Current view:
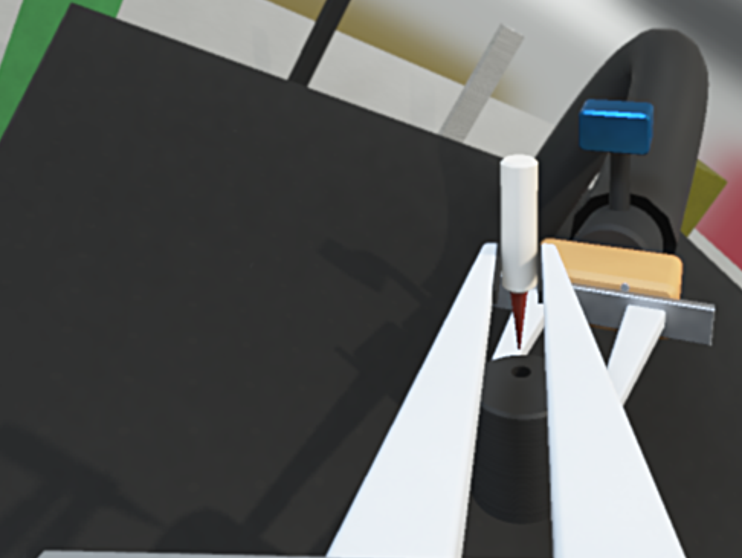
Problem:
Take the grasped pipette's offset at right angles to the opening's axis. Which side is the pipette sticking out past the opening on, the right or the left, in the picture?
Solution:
left

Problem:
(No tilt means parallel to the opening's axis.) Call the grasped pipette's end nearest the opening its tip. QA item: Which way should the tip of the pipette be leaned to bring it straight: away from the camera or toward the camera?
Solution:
The tip should be leaned 2.4° toward the camera.

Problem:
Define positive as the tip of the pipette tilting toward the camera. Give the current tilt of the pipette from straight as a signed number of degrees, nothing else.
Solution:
-2.4

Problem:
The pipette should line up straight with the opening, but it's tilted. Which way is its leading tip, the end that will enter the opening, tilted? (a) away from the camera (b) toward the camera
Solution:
a

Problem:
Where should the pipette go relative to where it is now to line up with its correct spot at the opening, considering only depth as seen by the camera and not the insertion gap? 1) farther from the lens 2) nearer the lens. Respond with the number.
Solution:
1

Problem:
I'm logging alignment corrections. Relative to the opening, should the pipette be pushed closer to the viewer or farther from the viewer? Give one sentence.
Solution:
It should be pushed farther from the viewer.

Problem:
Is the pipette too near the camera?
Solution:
Yes
